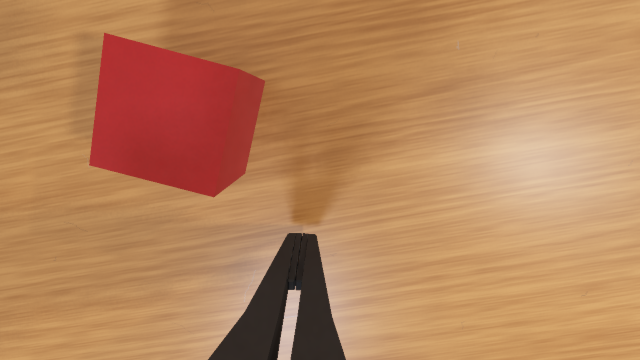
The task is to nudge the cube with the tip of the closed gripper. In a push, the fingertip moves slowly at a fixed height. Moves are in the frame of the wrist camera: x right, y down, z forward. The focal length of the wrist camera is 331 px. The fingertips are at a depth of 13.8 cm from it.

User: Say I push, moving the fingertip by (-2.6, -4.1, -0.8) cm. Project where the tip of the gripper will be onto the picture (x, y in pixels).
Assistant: (235, 136)

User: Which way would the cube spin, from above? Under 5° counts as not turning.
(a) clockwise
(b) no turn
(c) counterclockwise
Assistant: b

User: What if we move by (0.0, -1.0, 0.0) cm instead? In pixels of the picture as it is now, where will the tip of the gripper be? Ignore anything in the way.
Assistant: (302, 212)

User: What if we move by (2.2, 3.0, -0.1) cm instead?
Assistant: (355, 310)

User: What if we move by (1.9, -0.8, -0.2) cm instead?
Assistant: (347, 219)

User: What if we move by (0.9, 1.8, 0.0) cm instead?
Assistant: (322, 281)
